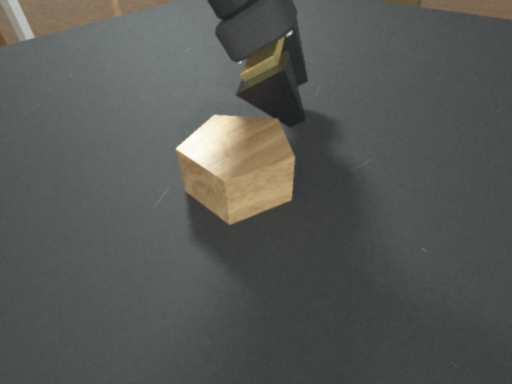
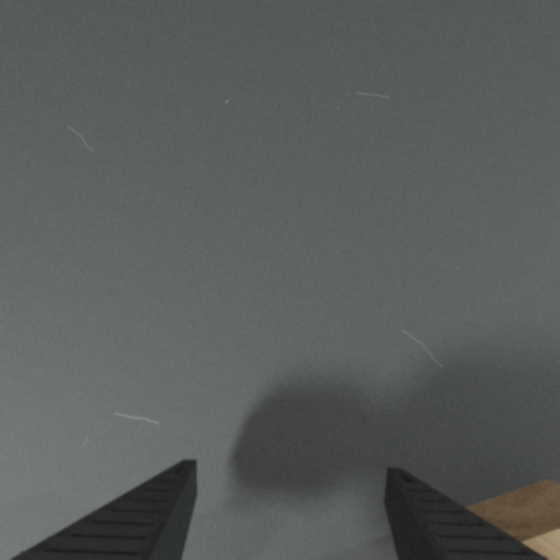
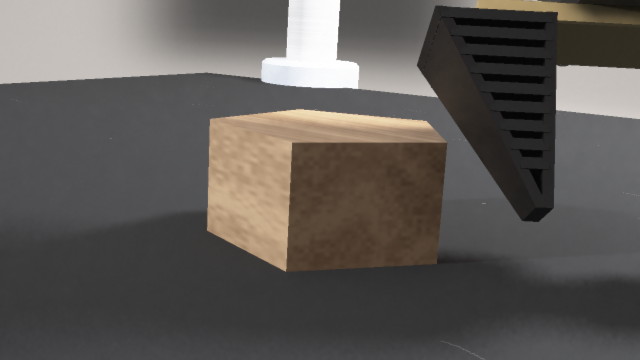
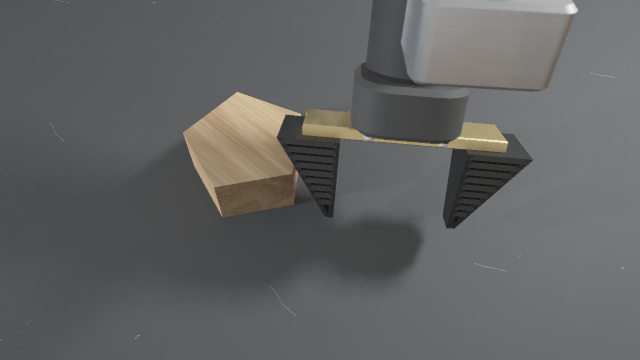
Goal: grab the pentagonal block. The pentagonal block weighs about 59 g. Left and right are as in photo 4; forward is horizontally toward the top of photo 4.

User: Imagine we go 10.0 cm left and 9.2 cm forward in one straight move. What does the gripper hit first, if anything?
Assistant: The pentagonal block
